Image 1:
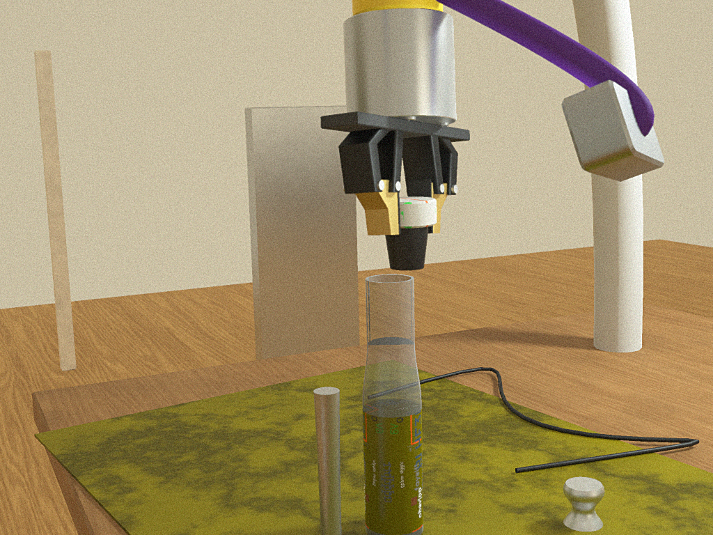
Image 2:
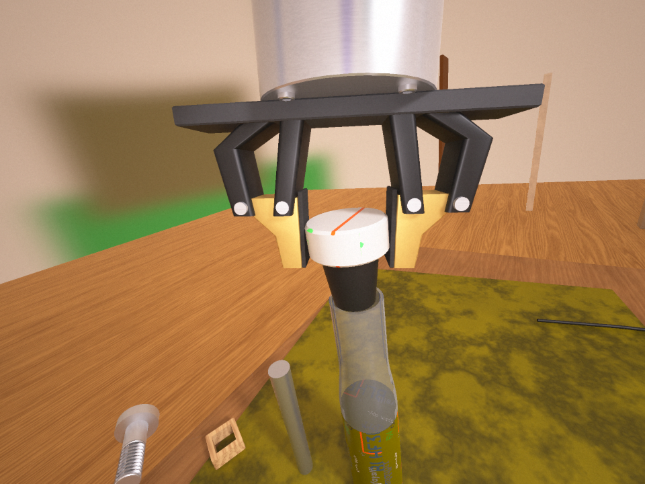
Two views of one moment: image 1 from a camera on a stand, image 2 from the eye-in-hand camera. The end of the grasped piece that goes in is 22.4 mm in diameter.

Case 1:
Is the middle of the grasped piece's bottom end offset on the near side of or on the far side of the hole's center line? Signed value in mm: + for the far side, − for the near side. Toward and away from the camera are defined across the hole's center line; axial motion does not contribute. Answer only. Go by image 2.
-11
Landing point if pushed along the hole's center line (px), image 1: [407, 280]
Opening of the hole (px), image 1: [389, 278]
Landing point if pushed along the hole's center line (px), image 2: [356, 311]
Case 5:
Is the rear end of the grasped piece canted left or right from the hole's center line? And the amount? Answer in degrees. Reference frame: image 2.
0°
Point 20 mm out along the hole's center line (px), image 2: [351, 259]
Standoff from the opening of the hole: 7 mm
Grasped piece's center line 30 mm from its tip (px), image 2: [346, 232]
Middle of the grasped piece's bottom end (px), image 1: [407, 267]
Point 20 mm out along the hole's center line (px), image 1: [388, 241]
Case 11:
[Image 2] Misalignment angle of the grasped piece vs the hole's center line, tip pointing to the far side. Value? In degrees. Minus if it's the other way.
0
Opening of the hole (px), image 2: [355, 297]
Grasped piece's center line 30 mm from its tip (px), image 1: [406, 210]
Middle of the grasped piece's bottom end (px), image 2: [354, 298]
